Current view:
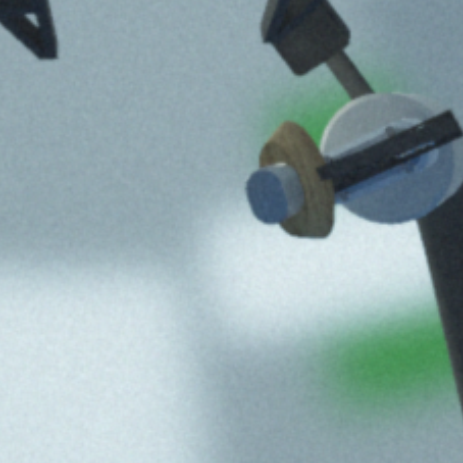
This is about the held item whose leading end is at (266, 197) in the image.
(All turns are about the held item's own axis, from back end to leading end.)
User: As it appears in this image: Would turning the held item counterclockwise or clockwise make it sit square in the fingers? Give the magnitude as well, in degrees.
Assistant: counterclockwise, 9 degrees
